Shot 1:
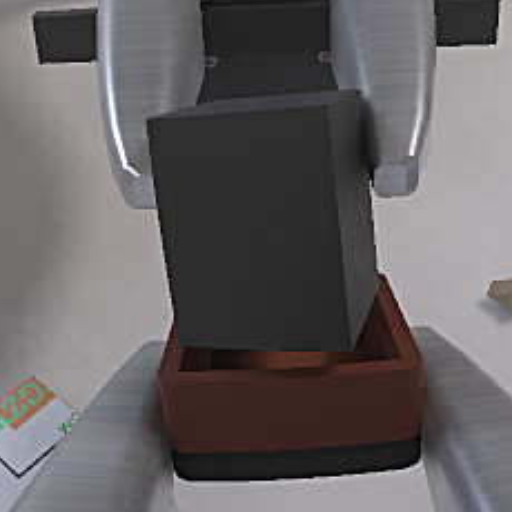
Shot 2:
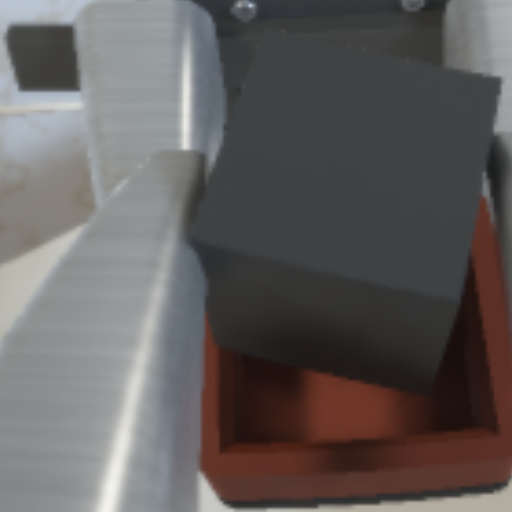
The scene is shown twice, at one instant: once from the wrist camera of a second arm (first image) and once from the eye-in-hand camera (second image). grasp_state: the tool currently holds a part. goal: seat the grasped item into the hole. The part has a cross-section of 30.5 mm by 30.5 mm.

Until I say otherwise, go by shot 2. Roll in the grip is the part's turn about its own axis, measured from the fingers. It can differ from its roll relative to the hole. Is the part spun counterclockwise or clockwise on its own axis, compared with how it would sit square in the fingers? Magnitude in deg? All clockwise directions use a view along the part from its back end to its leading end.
17 degrees clockwise
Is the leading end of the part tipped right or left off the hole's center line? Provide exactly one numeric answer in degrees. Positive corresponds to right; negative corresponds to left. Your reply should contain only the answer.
-3
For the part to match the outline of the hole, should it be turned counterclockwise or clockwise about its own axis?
counterclockwise
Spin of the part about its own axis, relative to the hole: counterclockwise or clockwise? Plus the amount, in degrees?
17 degrees clockwise
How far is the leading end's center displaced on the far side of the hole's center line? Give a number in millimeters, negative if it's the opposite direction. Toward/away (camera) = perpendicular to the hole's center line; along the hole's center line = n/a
+6.2
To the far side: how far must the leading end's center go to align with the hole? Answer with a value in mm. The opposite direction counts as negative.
-6.2
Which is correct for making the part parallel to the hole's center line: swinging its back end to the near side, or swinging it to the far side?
far side
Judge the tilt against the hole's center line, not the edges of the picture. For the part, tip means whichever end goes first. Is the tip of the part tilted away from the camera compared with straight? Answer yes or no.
yes
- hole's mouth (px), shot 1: [287, 319]
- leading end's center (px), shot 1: [286, 316]
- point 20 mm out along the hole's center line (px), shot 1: [281, 225]
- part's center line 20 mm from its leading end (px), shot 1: [274, 214]
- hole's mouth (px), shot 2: [349, 327]
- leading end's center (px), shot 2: [345, 280]
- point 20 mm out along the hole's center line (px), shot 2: [343, 272]
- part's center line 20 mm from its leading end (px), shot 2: [349, 226]
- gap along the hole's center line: 3.8 mm
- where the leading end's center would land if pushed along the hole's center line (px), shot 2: [346, 290]
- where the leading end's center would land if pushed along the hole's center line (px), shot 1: [288, 333]
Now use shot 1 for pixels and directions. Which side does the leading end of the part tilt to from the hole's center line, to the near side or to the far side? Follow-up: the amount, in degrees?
3 degrees to the near side
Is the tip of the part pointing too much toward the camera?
Yes
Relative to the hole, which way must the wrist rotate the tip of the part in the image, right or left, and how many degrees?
Left, 3 degrees
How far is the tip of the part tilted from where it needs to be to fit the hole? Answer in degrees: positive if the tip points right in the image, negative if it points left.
+3°
